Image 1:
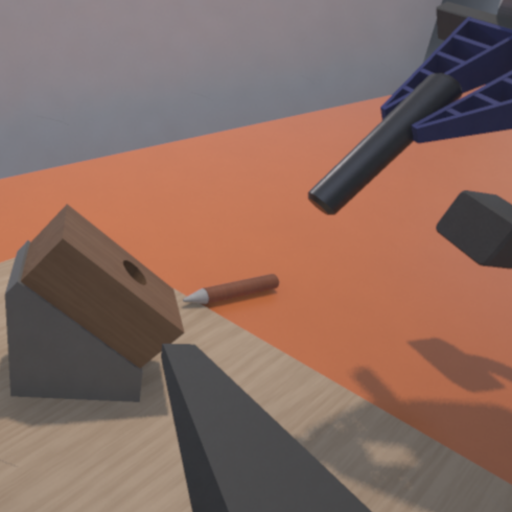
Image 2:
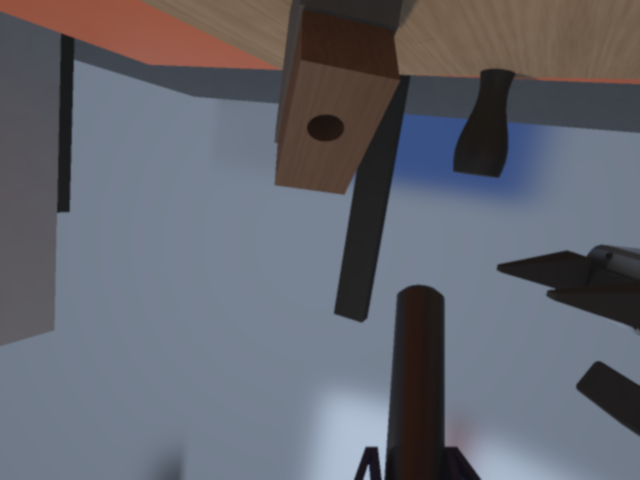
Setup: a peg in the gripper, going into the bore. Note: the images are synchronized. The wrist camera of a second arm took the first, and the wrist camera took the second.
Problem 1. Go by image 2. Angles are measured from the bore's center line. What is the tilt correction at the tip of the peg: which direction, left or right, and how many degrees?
Left, 9°

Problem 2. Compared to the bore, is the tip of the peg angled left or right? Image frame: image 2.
Right.

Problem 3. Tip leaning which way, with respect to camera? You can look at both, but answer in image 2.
Away from the camera.

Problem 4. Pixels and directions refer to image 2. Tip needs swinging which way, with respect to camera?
Toward the camera.

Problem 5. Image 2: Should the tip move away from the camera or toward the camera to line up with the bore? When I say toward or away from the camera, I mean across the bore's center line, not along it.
away

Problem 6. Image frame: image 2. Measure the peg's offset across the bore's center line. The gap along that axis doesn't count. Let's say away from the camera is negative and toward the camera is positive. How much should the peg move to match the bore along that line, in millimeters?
-13.4 mm

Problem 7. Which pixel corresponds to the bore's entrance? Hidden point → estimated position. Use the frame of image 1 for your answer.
[134, 272]

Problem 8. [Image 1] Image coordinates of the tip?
[317, 206]

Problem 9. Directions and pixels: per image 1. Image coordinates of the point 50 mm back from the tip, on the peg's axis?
[412, 117]

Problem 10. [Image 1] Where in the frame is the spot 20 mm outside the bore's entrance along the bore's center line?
[162, 247]

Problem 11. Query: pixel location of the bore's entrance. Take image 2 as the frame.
[325, 128]

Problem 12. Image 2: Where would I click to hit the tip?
[420, 292]

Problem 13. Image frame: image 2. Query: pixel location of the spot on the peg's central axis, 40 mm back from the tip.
[415, 432]

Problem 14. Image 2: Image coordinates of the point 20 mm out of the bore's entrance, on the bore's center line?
[325, 163]

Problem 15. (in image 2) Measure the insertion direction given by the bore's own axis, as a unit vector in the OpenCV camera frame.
[0.00, -0.88, 0.48]

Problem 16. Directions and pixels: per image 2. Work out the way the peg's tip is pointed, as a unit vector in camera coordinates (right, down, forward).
[0.16, -0.84, 0.52]

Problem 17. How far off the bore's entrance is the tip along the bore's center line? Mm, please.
85.8 mm

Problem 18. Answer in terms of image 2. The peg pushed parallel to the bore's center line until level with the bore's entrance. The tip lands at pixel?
[395, 98]

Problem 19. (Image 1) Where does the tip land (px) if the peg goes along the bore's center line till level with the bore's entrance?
[172, 325]
